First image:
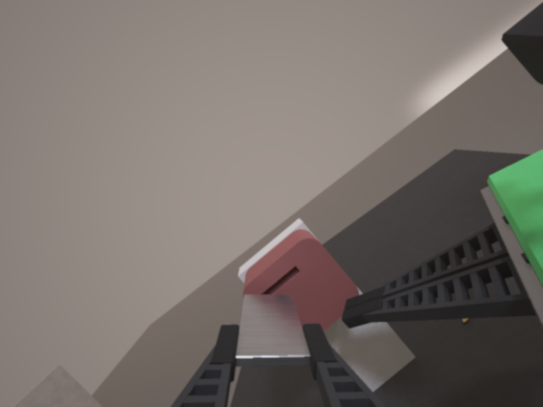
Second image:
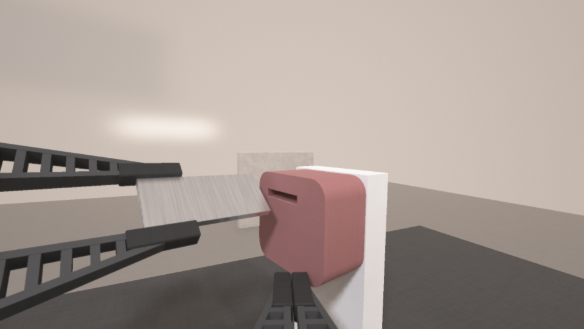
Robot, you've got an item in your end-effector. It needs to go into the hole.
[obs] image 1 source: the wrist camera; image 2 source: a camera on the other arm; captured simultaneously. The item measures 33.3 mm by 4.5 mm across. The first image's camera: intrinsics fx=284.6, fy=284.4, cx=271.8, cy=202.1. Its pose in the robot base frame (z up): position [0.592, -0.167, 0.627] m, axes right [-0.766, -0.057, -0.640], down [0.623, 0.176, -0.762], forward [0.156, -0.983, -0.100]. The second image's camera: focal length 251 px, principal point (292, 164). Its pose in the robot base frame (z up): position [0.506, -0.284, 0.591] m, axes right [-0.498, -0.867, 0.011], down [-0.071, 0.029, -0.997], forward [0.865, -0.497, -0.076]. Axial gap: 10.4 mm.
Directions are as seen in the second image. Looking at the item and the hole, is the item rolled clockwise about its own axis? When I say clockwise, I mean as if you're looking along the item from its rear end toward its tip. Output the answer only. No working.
yes
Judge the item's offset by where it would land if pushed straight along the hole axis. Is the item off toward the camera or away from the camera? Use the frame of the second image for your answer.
away from the camera
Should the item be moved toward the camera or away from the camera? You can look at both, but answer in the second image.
toward the camera
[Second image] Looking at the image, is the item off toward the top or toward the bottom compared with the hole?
It's off toward the top of the image.
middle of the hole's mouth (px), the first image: (280, 283)
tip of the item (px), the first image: (268, 297)
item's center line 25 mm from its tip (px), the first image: (269, 313)
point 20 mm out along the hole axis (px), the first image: (282, 294)
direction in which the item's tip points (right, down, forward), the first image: [-0.05, -0.06, 1.00]
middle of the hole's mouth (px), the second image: (281, 195)
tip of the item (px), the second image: (259, 193)
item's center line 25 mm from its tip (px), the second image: (225, 196)
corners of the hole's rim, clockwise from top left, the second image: (267, 188), (296, 196), (296, 204), (267, 195)
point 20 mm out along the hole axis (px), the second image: (255, 199)
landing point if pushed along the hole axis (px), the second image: (272, 191)
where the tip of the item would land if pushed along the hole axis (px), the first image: (267, 291)
